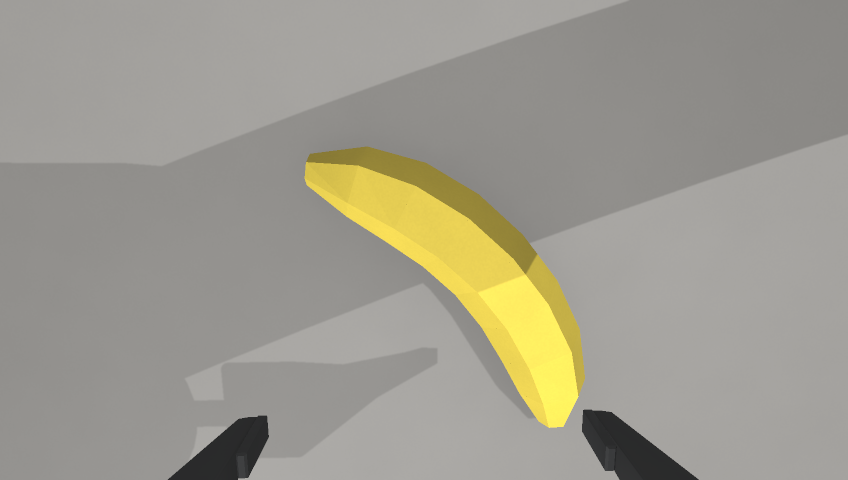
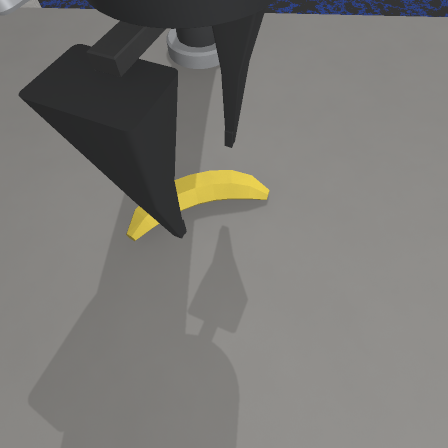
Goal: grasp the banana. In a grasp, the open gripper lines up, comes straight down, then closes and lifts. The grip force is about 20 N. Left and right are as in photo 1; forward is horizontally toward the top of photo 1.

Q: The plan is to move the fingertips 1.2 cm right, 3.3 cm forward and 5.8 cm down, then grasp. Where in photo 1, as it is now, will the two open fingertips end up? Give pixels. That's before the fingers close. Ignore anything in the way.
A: (345, 250) and (566, 247)

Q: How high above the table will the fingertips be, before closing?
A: 0.7 cm

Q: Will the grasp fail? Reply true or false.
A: false

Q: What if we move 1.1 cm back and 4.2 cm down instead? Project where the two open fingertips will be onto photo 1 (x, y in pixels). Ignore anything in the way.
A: (307, 386) and (538, 382)

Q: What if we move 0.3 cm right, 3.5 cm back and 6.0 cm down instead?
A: (326, 419) and (531, 415)

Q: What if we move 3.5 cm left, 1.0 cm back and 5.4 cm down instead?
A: (218, 368) and (436, 365)

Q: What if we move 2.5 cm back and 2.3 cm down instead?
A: (295, 454) and (551, 449)

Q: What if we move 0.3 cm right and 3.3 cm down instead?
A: (309, 367) and (556, 363)

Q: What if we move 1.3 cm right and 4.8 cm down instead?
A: (346, 347) and (571, 343)
